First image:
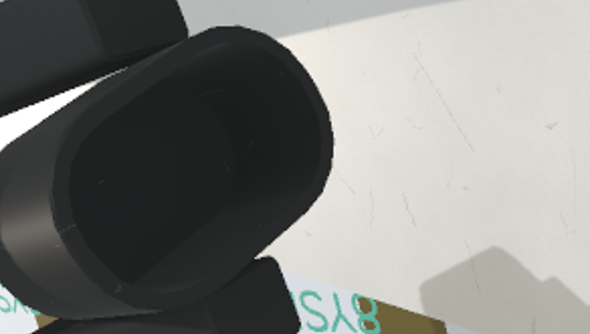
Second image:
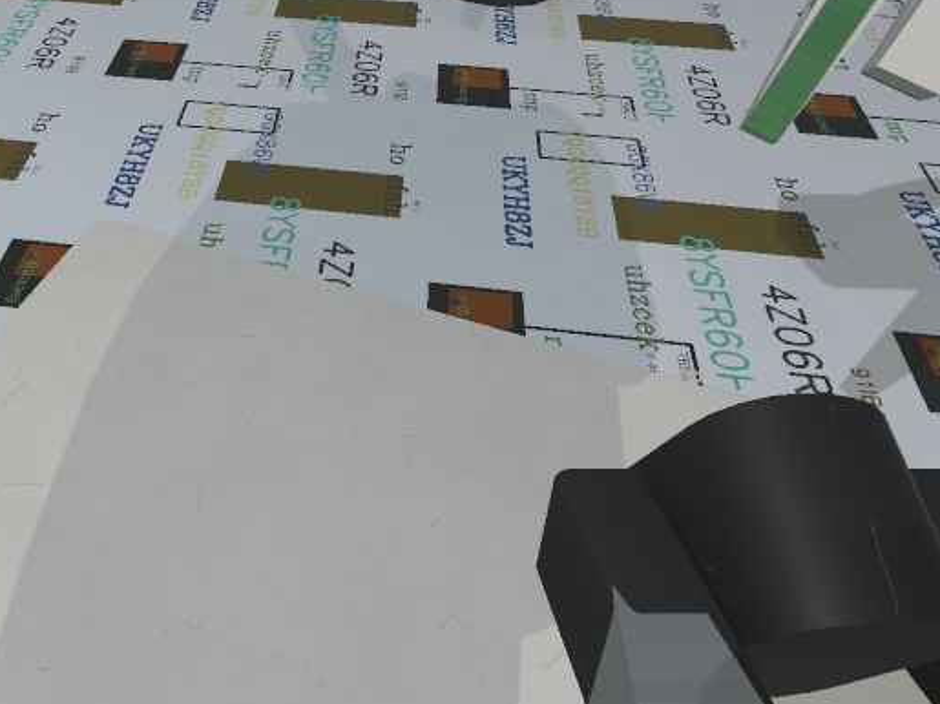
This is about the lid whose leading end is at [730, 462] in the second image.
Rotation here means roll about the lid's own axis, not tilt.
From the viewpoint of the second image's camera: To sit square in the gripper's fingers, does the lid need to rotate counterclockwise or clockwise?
Counterclockwise
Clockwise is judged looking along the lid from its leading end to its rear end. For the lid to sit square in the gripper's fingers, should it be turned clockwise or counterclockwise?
Clockwise
